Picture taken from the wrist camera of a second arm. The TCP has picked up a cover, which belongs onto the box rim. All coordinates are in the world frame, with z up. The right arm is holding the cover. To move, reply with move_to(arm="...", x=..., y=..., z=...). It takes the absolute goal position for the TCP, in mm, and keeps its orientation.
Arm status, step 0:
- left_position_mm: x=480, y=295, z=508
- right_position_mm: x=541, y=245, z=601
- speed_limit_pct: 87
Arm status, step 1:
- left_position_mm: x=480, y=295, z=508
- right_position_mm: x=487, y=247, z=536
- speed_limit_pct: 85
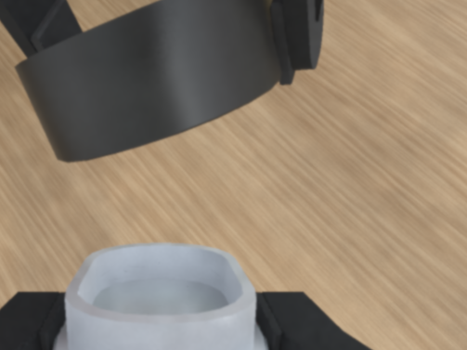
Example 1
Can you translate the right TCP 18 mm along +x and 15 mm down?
move_to(arm="right", x=505, y=247, z=521)

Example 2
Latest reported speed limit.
85%
